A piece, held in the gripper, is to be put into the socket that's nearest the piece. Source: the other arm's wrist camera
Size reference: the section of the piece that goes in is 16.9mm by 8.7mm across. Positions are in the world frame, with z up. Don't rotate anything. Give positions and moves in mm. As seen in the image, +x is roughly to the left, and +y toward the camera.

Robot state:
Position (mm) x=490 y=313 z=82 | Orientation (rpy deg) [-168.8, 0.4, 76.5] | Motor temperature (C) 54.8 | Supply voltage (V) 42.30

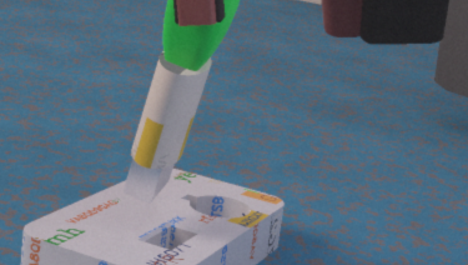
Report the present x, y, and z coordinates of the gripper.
x=490 y=313 z=82
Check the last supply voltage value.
42.30 V
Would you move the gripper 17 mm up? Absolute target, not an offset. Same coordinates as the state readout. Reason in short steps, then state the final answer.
Now at x=490 y=313 z=82
Move by x=0 y=0 z=17
x: 490 + 0 = 490
y: 313 + 0 = 313
z: 82 + 17 = 99
=> x=490 y=313 z=99
